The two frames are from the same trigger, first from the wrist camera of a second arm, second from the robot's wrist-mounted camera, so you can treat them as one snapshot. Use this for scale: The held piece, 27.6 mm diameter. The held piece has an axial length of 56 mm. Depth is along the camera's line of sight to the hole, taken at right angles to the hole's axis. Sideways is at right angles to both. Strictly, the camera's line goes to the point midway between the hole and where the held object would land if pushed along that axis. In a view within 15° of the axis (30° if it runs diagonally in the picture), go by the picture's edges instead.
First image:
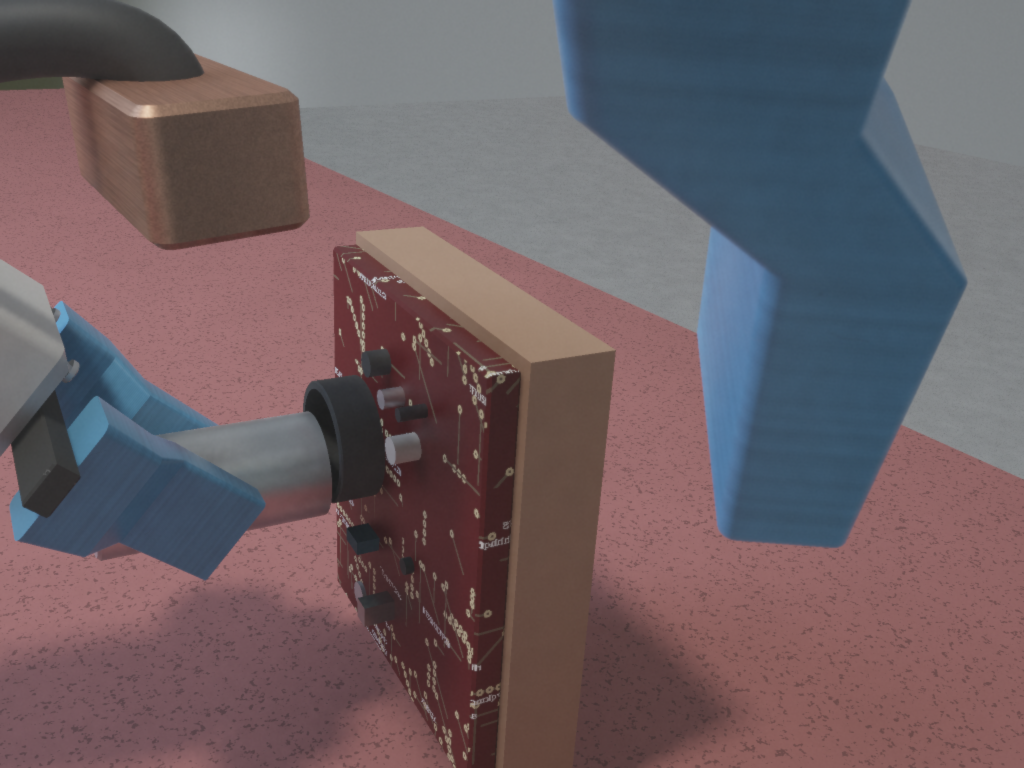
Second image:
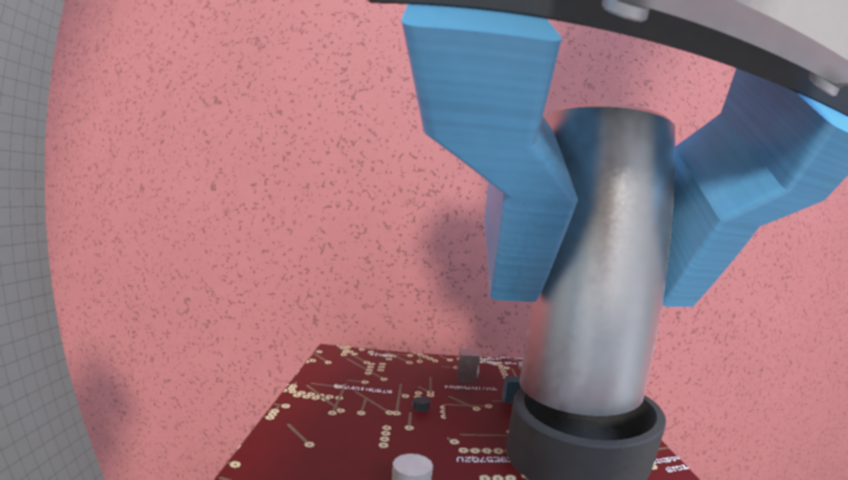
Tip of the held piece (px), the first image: (315, 463)
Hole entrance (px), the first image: (321, 442)
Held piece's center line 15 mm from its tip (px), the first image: (258, 473)
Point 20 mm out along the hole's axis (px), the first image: (244, 455)
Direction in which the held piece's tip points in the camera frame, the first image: [0.88, -0.14, 0.45]
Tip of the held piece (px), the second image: (582, 386)
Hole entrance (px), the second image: (591, 405)
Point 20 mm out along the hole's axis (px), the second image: (608, 312)
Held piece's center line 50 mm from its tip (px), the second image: (609, 149)
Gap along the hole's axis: 2 mm
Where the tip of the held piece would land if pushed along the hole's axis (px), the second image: (580, 394)
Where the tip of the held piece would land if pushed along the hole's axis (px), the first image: (322, 462)
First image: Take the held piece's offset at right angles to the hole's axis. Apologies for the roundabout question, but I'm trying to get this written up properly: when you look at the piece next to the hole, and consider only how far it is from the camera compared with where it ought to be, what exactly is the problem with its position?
It's too far from the camera
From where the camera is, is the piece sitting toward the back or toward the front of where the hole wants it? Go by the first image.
back
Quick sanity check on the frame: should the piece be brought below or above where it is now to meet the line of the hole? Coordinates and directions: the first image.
Above
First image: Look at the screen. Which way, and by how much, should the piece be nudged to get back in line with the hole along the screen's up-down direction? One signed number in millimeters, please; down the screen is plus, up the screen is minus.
-5 mm
